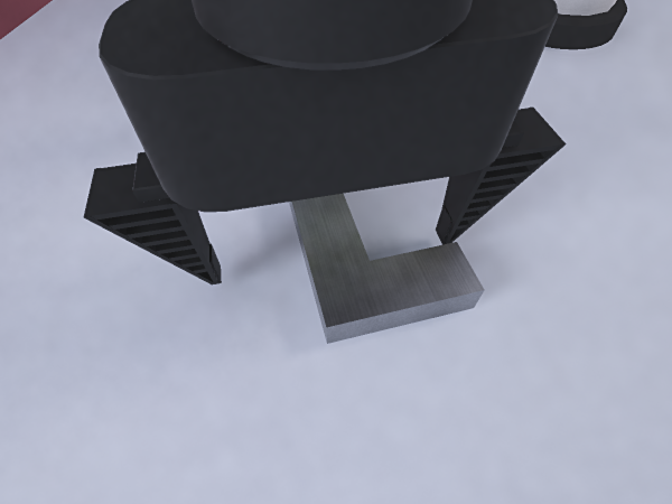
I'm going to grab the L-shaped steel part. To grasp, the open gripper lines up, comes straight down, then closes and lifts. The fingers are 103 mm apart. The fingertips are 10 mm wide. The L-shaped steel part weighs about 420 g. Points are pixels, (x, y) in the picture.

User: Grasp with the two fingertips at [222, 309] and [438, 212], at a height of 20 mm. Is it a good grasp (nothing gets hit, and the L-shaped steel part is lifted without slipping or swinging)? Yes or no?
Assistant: No
